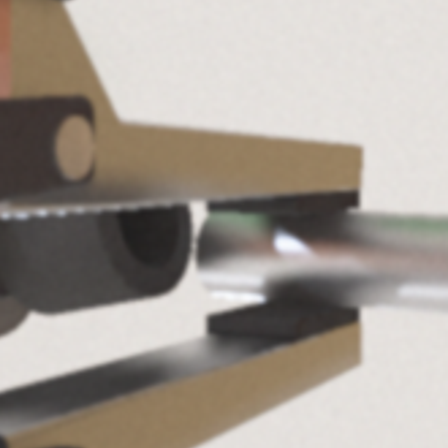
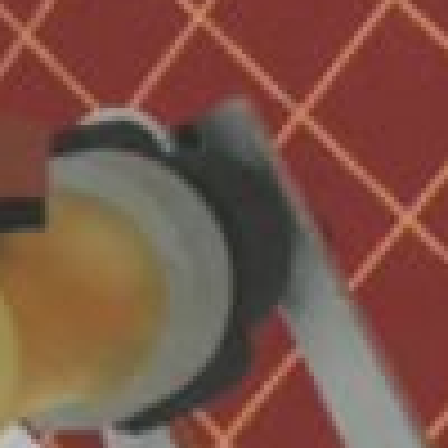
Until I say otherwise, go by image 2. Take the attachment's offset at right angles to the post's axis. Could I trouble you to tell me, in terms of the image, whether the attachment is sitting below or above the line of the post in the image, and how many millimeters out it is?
Below, 8.4 mm

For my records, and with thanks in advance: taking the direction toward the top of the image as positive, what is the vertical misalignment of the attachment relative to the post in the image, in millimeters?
-8.4 mm

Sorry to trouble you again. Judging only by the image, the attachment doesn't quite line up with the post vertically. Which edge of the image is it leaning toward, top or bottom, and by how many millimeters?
Bottom, 8.4 mm

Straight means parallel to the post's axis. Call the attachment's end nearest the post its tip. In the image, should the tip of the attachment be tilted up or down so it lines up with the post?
down

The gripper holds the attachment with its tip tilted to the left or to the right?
The tip is tilted to the right.

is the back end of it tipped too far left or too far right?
left

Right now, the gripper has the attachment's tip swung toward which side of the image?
Right

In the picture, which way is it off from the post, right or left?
right
